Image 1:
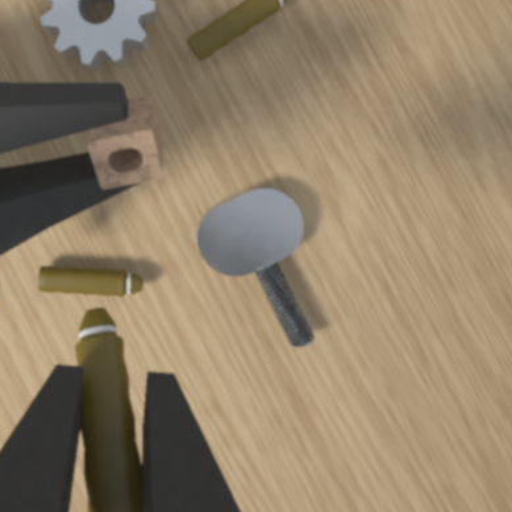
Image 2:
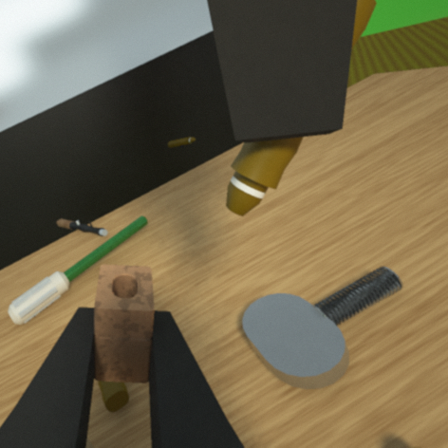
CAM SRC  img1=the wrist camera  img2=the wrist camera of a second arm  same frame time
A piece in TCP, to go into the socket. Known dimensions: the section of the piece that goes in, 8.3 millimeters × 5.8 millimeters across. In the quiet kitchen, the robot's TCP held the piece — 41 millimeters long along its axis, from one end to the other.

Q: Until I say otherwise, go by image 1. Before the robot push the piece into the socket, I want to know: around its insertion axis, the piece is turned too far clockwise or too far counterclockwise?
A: Too far clockwise

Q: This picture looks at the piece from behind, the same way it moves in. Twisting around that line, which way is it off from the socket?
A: Clockwise.

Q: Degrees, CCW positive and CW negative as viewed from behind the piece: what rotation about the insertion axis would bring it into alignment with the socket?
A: 5°

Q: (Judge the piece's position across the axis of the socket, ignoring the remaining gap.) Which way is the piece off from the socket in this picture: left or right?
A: left

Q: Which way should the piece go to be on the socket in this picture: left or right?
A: right

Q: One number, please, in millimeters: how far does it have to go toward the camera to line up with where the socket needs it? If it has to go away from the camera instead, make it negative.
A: +23.5 mm

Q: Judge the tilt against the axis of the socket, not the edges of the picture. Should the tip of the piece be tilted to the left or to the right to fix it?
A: The tip should be tilted to the right.

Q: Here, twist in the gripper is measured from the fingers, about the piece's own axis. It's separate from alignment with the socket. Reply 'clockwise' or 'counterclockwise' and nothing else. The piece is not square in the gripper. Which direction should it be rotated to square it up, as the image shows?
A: clockwise

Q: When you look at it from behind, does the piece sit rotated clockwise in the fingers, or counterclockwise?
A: counterclockwise

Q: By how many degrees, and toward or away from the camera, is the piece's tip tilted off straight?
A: 18 degrees, toward the camera.

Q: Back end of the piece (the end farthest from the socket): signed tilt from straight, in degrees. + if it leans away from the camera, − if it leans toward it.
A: 18°
